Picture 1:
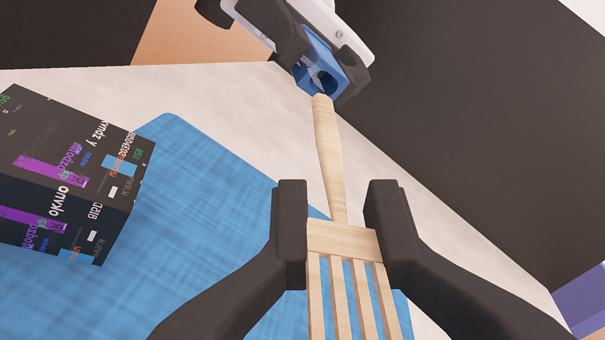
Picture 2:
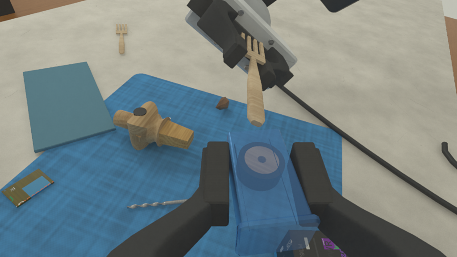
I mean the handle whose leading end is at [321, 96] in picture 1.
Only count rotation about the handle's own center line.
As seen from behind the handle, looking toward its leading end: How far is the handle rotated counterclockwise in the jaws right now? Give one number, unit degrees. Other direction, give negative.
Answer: -15.2
